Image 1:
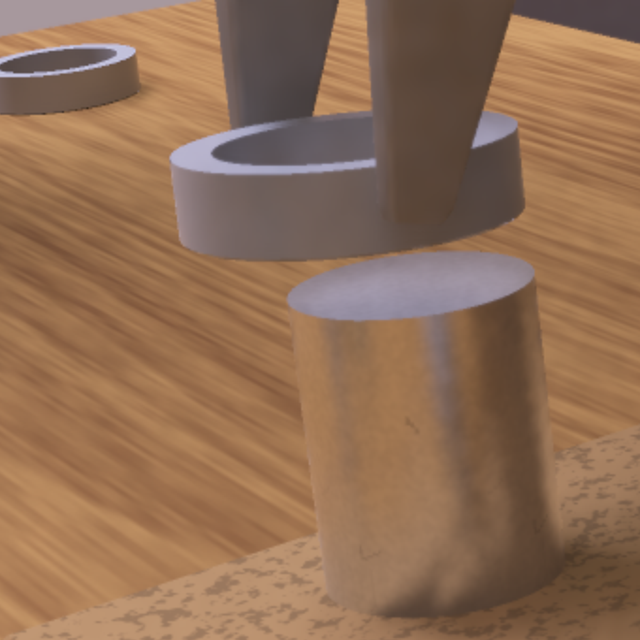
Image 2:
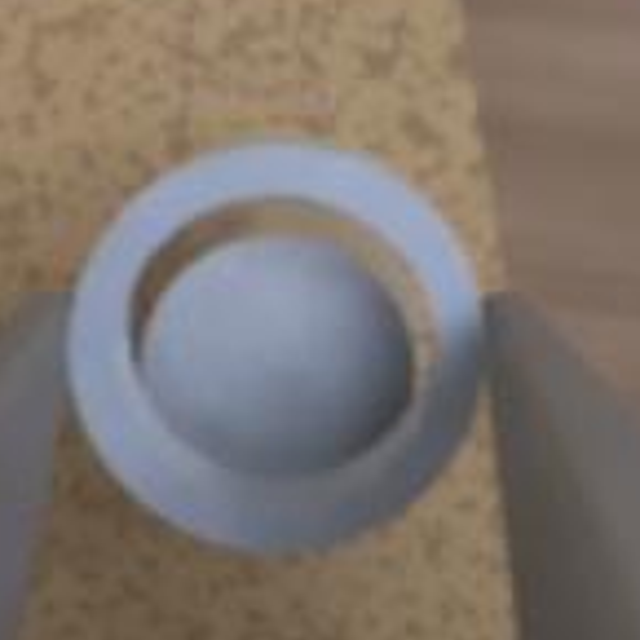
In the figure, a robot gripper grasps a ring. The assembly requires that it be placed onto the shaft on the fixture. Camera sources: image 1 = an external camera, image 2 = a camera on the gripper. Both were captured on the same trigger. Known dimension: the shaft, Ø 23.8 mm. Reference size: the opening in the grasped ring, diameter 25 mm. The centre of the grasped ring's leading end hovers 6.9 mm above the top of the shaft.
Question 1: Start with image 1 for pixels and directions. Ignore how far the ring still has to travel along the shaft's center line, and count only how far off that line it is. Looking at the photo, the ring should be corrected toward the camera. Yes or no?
No
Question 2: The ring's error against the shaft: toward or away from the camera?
Toward
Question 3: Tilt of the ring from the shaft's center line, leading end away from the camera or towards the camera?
Towards
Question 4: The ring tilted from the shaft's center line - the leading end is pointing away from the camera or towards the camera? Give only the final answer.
Towards
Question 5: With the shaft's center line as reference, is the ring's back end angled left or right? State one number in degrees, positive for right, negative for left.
1
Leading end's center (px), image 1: (353, 223)
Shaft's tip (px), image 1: (411, 284)
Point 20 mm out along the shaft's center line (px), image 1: (386, 79)
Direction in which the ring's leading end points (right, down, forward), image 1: [0.08, 0.96, 0.27]
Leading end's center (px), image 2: (279, 332)
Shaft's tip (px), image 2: (277, 373)
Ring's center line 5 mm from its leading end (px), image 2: (278, 345)
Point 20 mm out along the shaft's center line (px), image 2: (259, 423)
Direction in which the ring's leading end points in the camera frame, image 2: [0.00, -0.10, 0.99]
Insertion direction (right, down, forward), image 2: [0.04, -0.07, 1.00]
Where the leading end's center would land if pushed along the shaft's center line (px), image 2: (285, 318)
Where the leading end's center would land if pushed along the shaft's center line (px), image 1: (362, 293)
